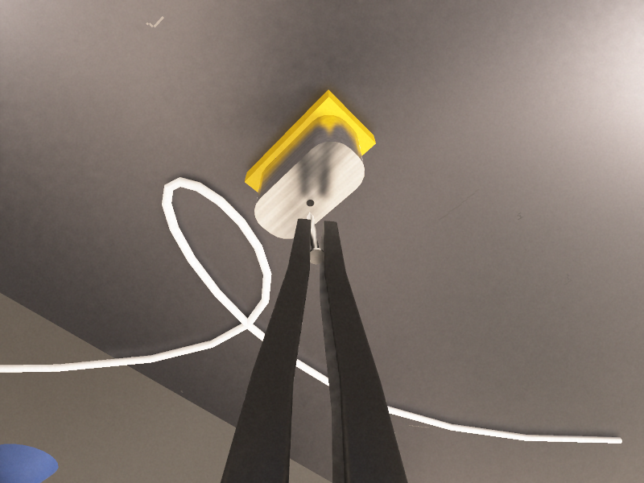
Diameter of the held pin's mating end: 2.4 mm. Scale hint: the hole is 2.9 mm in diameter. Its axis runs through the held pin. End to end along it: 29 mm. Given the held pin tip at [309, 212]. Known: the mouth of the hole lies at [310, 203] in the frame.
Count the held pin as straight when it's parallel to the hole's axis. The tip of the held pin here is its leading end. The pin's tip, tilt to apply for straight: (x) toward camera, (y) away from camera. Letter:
x

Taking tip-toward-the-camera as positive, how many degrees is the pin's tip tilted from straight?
-6 degrees

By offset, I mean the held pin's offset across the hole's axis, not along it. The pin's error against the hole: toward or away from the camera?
Away

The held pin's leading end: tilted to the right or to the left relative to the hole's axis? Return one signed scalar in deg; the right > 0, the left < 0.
-4

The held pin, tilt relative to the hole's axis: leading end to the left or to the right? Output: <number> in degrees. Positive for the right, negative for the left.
-4
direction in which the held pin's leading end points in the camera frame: [-0.09, -0.51, 0.86]
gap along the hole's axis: 0.21 cm
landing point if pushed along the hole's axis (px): [309, 209]
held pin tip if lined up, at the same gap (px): [310, 206]
